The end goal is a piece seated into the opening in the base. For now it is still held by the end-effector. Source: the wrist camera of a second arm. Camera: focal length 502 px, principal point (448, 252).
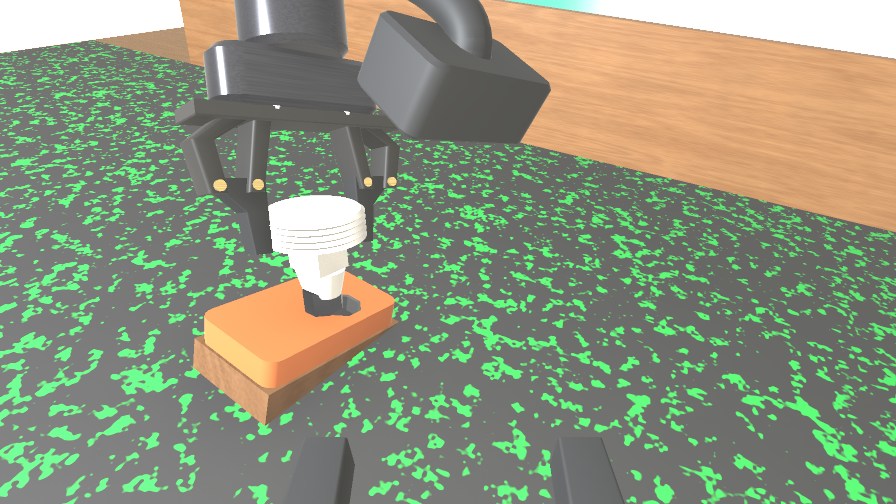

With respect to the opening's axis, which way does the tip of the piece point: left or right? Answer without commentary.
Right

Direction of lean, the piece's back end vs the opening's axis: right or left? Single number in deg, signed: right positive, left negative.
-11

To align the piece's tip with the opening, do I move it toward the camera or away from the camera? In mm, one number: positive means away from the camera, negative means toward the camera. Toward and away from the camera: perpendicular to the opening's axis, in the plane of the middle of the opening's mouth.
8.9

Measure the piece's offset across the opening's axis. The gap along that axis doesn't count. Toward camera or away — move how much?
8.9 mm away from the camera.

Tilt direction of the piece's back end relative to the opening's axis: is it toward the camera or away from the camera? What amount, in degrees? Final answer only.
3° away

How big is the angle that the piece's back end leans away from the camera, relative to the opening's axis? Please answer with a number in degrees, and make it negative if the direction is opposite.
3
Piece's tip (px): (324, 307)
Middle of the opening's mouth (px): (340, 304)
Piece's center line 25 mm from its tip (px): (318, 261)
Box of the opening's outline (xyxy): [321, 294, 359, 315]
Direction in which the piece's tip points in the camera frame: [0.01, 0.92, 0.39]
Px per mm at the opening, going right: 2.0
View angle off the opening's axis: 58°
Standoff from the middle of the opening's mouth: 2.8 mm
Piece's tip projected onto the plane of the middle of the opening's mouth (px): (324, 312)
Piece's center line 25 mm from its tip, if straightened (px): (329, 263)
